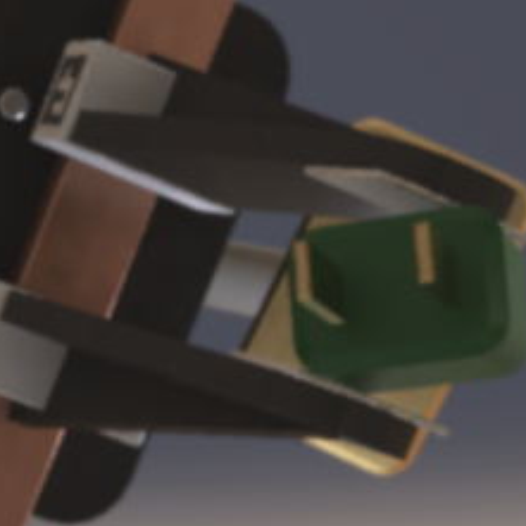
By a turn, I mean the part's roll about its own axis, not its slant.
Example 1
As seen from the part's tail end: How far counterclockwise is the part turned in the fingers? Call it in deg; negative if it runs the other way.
-27
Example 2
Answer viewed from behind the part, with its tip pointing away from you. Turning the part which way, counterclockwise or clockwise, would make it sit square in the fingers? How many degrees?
Counterclockwise, 27 degrees
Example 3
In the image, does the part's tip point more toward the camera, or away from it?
Toward
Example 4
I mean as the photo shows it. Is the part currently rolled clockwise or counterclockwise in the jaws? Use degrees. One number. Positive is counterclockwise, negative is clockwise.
27
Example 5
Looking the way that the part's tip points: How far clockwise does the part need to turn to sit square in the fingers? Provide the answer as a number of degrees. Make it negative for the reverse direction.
-27
